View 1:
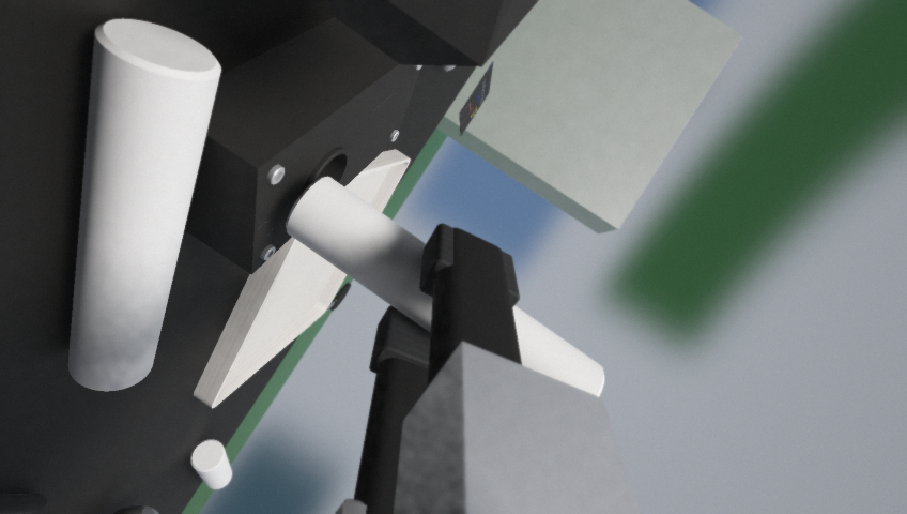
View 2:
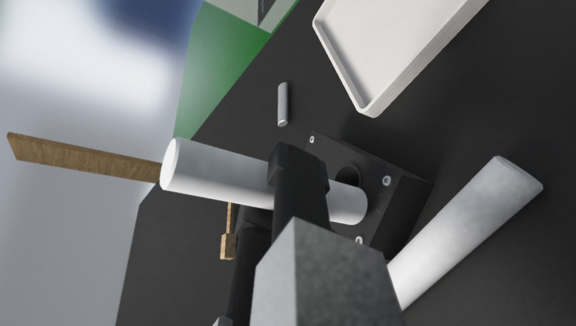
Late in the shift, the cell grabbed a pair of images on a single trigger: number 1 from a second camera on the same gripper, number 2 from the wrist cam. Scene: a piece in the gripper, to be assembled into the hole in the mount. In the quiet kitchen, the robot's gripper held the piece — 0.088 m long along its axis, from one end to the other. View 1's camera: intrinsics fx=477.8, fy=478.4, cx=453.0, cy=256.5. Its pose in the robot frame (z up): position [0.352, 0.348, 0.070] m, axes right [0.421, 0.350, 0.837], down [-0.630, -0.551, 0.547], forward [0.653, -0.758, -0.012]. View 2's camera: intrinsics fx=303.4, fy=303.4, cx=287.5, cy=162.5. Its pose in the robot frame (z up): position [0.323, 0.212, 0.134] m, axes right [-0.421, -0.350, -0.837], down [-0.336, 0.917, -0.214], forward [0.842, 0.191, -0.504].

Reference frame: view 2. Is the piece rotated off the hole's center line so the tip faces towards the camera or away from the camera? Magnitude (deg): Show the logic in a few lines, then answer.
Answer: If it were straight, the piece would be seen about 46° from end-on
It's seen about 45° from end-on
Its rear end leans 46 - 45 = 1° towards the camera, so its tip points away from the camera
Answer: away, 1 degree
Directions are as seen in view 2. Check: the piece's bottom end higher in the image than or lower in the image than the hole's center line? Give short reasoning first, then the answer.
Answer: Tip at [354, 206], hole at [345, 183]
Gap along the axis ≈ 3.2 mm
Pushed straight in, it lands at [359, 207]
Its miss has a component of 20.4 px down in the image
Scale that way ≈ 1.97 px/mm
Offset = 20.4 / 1.97 = 10.4 mm
Answer: lower
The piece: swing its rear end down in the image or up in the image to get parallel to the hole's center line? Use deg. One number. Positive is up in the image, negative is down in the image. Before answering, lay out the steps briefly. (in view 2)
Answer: Tip at [354, 206]
50 mm back along its center line: [265, 185]
If it were straight, that would be at [263, 188]
The difference has a component of 3.5 px up in the image
At about 2.52 px/mm, that's 3.5 / 2.52 = 1.4 mm
Its rear end leans asin(1.4 / 50) = 2° that way, so its tip points down in the image
Answer: -2
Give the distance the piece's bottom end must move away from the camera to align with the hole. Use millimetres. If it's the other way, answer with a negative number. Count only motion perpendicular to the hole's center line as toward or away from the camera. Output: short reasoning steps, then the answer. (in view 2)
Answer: View 2: tip at [354, 206], hole at [345, 183]
View 1: tip at [306, 203], hole at [327, 182]
Let g be the gap along the axis, d the offset away from view 2's camera, and s the offset downward in view 2
s ≈ 10.3 mm
In view 2 it looks -6.4 mm out along the axis: 0.75 g + 0.66 d - 0.03 s = -6.4
In view 1 it looks 7.7 mm across the axis (down is positive): -0.92 d - 0.4 s = 7.7
Solving: g = 3.2 mm, d = -12.8 mm
Answer: 12.8
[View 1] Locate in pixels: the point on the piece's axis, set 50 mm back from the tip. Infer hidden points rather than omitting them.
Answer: [464, 313]
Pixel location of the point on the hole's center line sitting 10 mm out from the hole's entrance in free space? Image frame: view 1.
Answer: [356, 200]
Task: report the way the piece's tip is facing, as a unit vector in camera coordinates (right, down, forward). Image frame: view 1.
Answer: [-0.82, -0.57, -0.01]
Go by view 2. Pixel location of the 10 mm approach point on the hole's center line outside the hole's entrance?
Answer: [331, 179]
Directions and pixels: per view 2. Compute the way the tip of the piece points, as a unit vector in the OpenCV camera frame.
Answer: [0.82, 0.24, 0.52]
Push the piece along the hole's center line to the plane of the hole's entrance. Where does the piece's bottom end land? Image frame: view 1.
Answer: [296, 196]
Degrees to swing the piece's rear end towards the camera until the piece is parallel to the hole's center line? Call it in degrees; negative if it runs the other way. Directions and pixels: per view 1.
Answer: 1
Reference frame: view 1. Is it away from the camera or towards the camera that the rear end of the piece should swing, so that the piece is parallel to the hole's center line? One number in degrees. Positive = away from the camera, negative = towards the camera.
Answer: -1
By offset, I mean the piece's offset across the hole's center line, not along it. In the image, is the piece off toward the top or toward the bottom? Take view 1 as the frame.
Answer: Bottom
